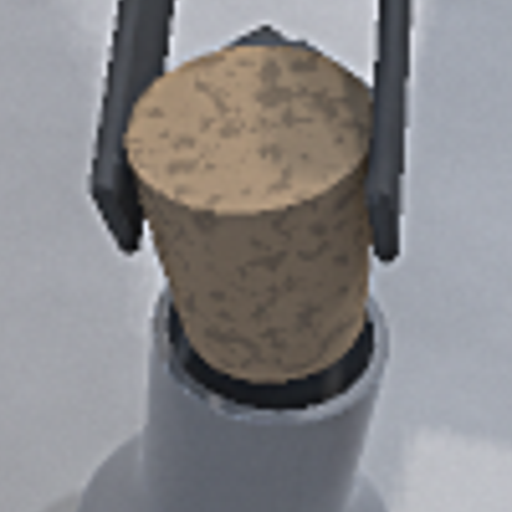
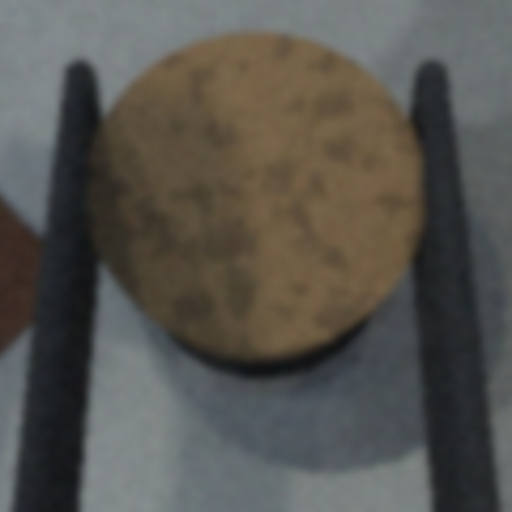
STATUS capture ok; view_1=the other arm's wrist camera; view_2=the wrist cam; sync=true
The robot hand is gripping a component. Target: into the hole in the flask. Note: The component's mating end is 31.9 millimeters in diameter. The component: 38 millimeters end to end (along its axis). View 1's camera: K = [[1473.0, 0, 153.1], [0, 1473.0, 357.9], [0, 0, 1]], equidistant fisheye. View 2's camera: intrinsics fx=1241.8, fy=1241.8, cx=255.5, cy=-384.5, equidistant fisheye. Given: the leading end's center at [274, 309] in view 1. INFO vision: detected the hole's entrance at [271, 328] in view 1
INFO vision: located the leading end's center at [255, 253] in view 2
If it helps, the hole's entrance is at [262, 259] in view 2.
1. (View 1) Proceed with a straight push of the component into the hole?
Not yet. Tilt the component's rear end 11° right, pivoting on its leading end. Then push it straight in.
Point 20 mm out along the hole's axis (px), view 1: [286, 237]
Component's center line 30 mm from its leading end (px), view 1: [255, 166]
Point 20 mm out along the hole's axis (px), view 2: [230, 237]
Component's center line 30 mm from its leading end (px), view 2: [255, 204]
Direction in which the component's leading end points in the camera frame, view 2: [0.00, 0.64, 0.77]
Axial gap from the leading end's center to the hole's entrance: 4.6 mm
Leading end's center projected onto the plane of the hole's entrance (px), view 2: [262, 257]
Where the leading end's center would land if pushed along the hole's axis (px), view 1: [271, 329]

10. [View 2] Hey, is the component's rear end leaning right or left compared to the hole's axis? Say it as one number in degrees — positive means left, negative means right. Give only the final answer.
-11

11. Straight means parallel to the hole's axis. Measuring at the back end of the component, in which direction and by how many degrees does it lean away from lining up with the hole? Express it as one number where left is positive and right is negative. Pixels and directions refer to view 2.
-11°
